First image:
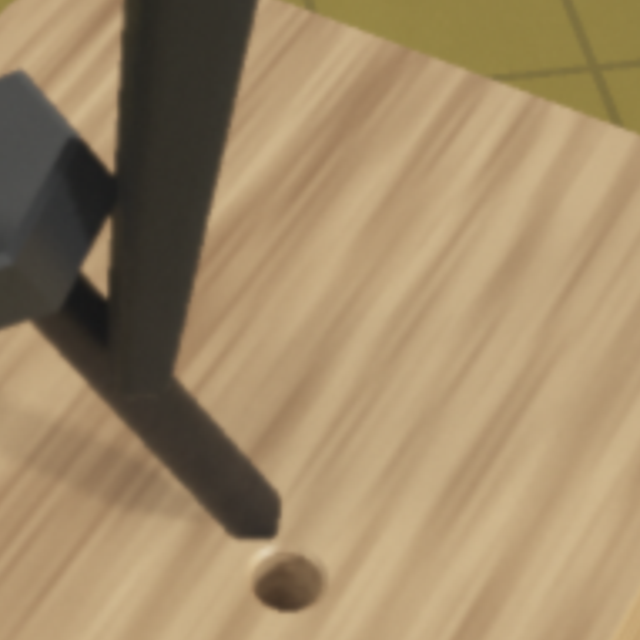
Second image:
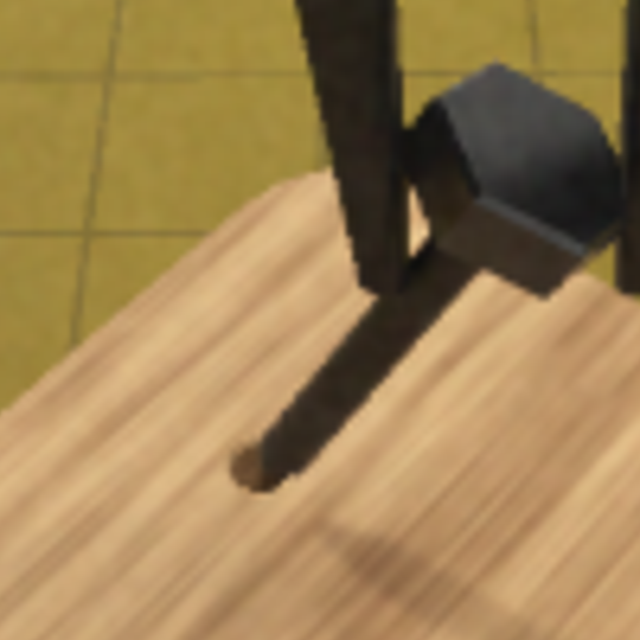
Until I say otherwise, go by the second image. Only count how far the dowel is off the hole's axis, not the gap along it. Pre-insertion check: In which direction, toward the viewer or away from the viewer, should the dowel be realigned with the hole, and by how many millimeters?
Away from the viewer, 2.2 mm
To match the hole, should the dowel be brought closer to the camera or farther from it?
Farther
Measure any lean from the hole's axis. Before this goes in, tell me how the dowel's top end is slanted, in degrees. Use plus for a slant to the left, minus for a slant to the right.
-28°
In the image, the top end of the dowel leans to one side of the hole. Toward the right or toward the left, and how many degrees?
Toward the right, 28°
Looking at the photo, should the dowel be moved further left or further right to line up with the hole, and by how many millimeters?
Further left, 0.7 mm
